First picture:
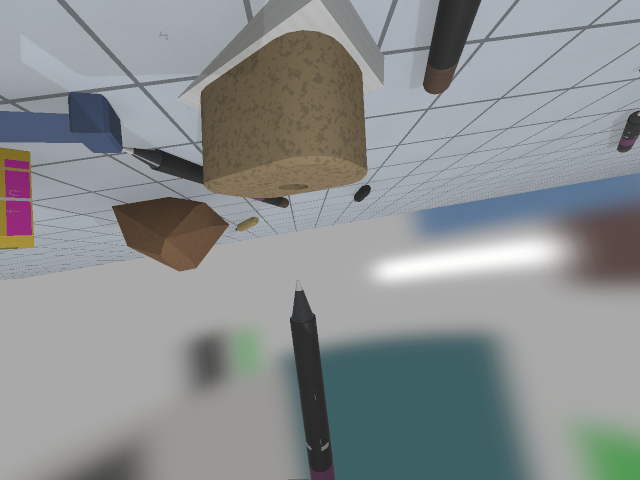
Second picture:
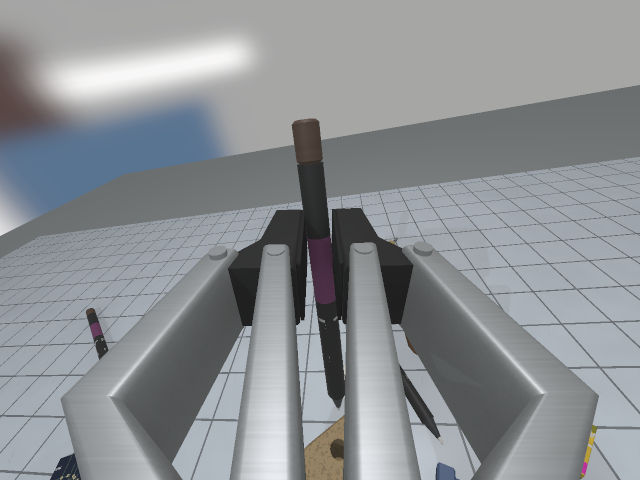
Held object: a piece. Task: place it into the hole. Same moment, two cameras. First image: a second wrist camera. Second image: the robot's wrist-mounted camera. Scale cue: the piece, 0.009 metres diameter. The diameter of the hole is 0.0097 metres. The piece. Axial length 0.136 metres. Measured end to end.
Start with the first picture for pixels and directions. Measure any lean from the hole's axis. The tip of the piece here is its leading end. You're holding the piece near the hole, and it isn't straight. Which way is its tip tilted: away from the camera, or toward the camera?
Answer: toward

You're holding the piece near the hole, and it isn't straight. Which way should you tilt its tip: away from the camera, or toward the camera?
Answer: away

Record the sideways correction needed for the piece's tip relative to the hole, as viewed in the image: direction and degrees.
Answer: Right, 4°

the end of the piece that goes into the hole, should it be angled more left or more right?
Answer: right

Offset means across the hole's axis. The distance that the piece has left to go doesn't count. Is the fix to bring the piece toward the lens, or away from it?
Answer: Toward the lens, 4.3 mm.

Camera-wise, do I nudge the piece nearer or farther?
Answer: nearer

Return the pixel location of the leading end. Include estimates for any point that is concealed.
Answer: [297, 280]

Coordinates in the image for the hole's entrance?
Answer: [293, 187]

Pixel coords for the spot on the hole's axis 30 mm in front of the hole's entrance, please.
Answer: [297, 279]

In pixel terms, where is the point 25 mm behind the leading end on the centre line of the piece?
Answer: [306, 349]

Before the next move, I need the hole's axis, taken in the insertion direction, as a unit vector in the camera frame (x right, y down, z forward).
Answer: [-0.05, -1.00, 0.03]

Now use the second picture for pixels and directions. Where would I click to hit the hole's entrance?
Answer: [339, 449]

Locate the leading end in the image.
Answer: [338, 409]

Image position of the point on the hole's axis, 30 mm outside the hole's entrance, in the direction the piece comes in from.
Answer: [338, 420]

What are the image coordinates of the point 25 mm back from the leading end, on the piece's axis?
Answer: [334, 373]

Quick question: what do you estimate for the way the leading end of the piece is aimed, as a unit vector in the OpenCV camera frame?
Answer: [0.12, 0.93, 0.34]

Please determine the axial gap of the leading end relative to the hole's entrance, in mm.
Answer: 30.9

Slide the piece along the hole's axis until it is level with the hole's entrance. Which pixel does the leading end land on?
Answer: [338, 439]

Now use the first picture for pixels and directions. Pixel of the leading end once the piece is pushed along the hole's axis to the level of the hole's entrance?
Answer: [293, 189]

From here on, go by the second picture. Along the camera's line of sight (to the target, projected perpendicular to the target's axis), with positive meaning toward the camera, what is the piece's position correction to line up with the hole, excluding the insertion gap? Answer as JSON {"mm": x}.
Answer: {"mm": 4.3}

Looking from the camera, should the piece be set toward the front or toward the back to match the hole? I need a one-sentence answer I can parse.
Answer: It should be set toward the front.
